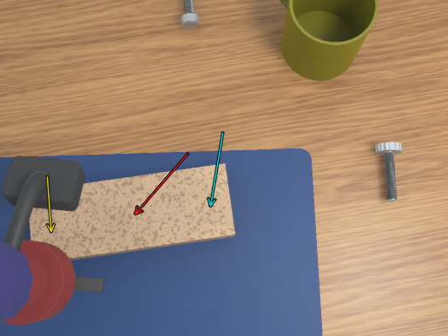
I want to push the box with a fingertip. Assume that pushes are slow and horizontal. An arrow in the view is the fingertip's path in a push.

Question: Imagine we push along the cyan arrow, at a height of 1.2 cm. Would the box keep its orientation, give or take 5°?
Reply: No.
